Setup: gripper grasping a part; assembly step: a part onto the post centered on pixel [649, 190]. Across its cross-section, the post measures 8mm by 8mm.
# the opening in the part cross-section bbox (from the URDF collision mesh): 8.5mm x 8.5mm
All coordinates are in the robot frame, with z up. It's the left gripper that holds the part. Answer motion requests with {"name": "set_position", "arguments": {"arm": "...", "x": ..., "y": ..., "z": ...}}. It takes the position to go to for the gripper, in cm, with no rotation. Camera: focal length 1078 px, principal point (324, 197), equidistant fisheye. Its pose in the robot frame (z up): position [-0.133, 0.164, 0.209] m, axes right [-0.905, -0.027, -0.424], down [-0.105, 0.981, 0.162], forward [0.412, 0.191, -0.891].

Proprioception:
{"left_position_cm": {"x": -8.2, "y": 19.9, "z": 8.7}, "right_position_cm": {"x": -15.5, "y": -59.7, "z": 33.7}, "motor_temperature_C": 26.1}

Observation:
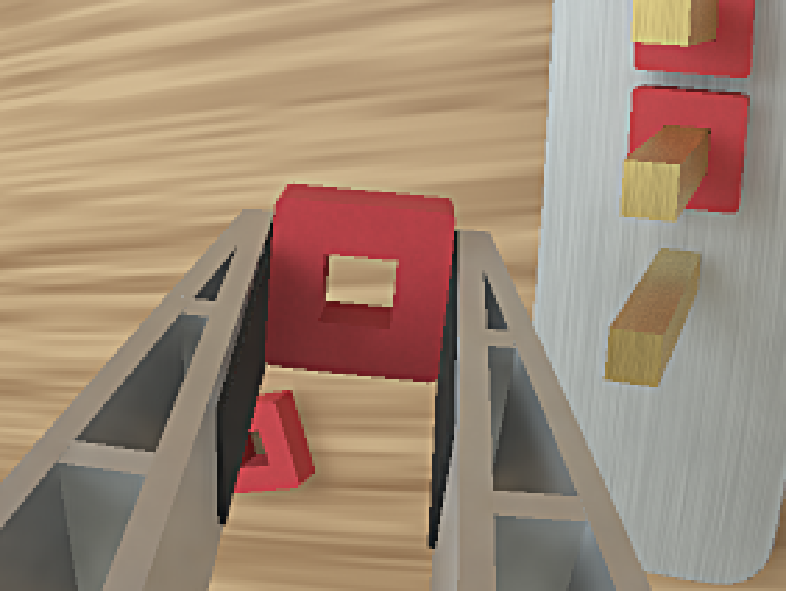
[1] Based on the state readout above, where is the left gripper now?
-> {"x": -8.2, "y": 19.9, "z": 8.7}

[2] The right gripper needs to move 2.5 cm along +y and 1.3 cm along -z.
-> {"name": "set_position", "arguments": {"arm": "right", "x": -15.5, "y": -57.2, "z": 32.4}}

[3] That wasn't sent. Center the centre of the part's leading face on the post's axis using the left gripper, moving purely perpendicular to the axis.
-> {"name": "set_position", "arguments": {"arm": "left", "x": -11.4, "y": 18.9, "z": 8.7}}
